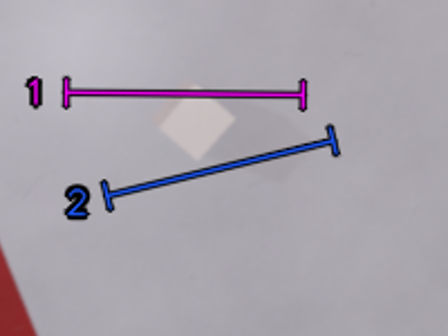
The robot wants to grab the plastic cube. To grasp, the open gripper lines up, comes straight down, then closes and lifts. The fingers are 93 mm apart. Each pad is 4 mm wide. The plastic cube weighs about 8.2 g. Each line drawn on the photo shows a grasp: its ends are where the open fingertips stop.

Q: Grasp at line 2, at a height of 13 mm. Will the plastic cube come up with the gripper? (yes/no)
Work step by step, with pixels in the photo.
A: Open fingertips: (107, 195) and (333, 140)
Way in: clear.
Between the pads: nothing. They close 6 mm to the side of it.
Answer: no
